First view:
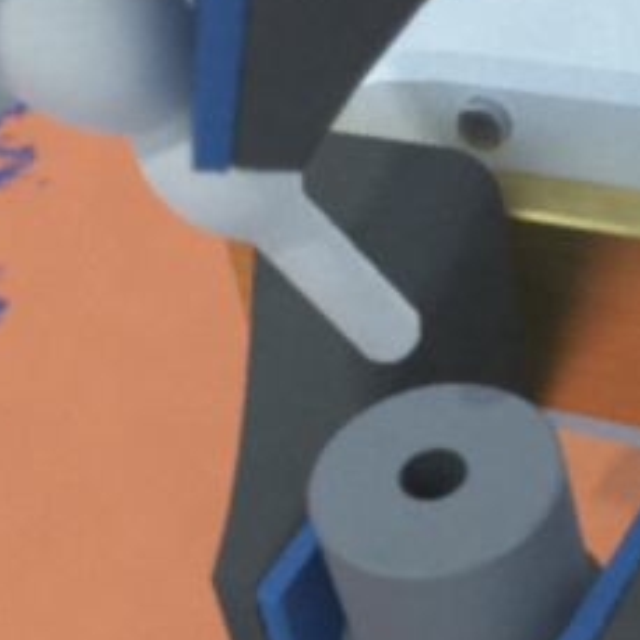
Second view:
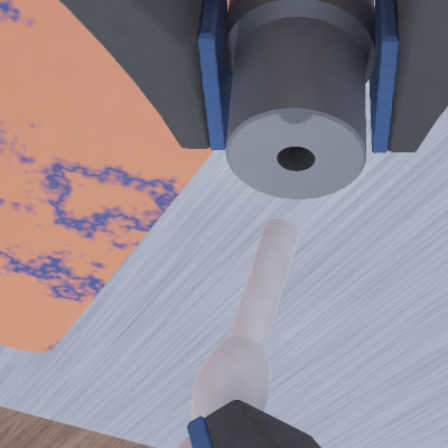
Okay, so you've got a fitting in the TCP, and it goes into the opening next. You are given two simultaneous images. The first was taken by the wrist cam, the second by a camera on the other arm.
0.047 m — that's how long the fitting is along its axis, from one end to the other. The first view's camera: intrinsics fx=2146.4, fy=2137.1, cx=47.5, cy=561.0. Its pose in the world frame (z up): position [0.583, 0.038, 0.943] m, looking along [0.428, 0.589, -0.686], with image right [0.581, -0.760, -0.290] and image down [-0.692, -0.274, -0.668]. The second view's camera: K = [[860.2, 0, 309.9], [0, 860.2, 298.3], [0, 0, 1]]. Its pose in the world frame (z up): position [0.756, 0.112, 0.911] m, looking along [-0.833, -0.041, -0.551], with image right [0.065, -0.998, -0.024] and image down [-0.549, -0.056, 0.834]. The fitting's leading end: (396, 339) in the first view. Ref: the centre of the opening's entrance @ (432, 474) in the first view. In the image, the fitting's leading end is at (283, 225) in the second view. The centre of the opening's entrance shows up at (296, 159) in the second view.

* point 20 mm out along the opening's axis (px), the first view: (375, 278)
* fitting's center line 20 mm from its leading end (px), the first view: (233, 172)
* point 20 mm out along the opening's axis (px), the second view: (291, 287)
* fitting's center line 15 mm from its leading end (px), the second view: (248, 337)
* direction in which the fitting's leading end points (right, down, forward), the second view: [0.27, -0.92, 0.26]
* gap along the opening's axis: 12 mm
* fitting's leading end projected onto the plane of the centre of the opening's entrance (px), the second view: (287, 149)
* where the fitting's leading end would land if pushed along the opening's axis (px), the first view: (429, 453)
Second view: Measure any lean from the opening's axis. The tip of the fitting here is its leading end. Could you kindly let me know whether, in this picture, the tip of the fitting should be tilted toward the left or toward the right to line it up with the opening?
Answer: The tip should be tilted toward the left.
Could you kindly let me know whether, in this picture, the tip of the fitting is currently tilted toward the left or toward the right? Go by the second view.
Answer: The tip is tilted toward the right.
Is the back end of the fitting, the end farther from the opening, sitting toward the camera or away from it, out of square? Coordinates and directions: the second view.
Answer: Away from it
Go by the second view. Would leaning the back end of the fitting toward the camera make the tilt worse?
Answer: No
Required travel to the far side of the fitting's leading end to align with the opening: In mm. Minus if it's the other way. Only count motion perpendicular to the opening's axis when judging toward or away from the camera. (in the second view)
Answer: 2
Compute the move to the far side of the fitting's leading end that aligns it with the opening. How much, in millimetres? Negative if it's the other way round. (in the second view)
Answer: 2
